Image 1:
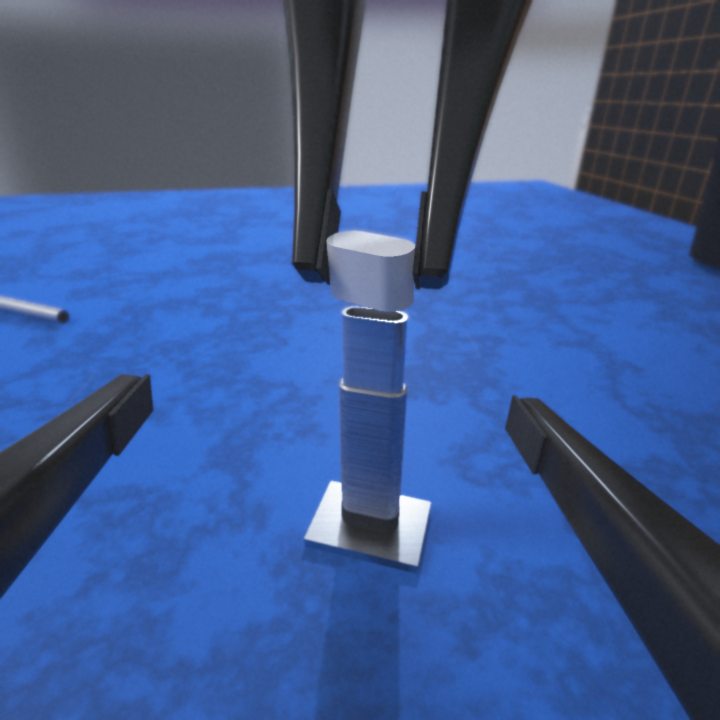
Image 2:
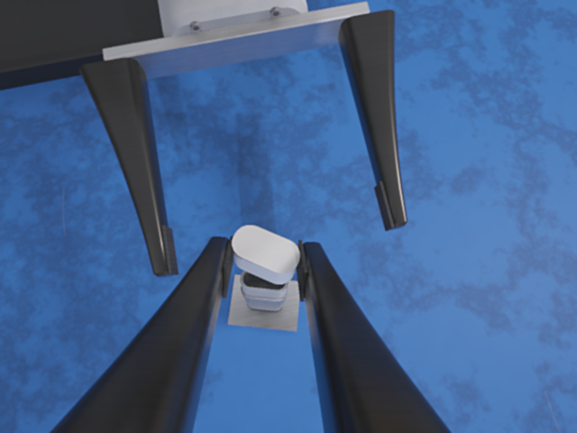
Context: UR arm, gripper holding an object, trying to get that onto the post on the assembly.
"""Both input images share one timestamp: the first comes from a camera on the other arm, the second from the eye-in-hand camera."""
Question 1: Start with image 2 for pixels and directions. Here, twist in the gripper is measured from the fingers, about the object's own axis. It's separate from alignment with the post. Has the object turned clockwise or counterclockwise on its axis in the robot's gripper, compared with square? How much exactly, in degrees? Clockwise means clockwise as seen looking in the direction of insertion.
Clockwise, 21°
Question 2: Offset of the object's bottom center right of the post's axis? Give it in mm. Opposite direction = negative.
0
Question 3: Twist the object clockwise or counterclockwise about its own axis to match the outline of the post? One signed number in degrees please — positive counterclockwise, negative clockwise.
17
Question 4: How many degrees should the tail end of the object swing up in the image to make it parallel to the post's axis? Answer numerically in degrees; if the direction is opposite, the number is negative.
-5
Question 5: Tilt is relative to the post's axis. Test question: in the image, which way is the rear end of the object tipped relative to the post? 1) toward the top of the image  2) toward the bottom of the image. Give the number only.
1
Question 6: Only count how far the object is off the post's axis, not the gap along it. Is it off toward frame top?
Yes
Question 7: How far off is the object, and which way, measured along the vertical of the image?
5 mm toward the top
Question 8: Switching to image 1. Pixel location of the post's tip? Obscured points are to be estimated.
(374, 314)
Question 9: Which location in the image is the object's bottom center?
(371, 296)
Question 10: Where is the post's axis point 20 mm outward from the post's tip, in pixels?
(376, 234)
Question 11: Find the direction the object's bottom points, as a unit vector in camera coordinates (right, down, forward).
[0.04, 0.82, 0.56]
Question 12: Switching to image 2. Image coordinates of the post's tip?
(264, 280)
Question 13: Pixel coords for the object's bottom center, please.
(264, 262)
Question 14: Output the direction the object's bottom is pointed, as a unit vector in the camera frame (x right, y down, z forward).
[-0.09, 0.41, 0.91]
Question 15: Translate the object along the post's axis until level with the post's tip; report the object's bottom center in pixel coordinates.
(264, 266)
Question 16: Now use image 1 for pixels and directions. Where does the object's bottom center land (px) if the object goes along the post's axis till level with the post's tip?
(371, 322)
